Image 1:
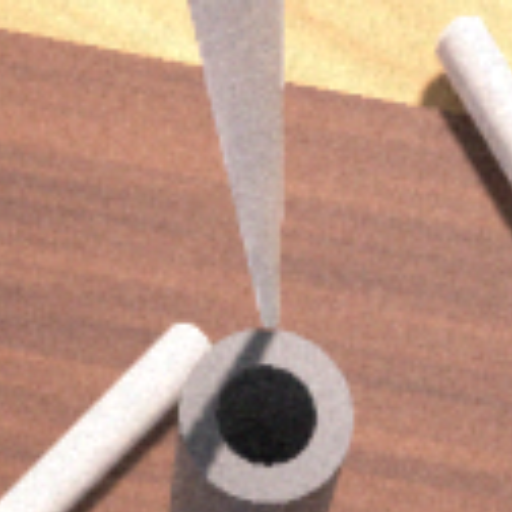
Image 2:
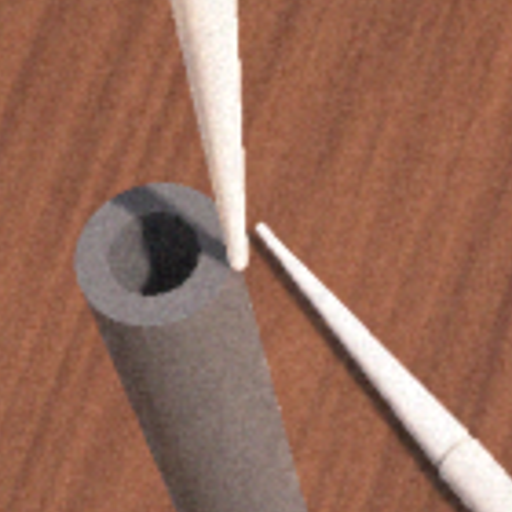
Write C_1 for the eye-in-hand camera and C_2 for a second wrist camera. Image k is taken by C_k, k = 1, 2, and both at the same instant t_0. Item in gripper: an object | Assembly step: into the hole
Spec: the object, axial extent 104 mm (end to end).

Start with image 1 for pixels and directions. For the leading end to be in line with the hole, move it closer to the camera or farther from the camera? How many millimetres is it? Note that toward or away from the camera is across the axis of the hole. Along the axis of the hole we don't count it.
Closer, 6.2 mm
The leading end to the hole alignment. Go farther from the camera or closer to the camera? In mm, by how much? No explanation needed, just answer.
Closer, 6.2 mm
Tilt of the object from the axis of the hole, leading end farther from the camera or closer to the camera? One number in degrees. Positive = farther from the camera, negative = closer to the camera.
0
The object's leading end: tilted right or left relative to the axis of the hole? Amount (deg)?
Right, 8 degrees
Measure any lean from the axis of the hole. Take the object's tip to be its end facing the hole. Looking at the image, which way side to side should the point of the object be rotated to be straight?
Left
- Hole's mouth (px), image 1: [266, 415]
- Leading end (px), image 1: [270, 319]
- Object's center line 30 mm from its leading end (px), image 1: [241, 42]
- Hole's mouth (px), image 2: [154, 253]
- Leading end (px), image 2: [238, 262]
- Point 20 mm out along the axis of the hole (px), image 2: [93, 77]
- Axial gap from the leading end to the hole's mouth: 0.2 mm
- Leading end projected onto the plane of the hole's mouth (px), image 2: [238, 264]
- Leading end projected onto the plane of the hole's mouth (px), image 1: [270, 321]
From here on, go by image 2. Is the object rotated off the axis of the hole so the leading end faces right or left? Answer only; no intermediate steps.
Left
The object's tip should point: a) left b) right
b
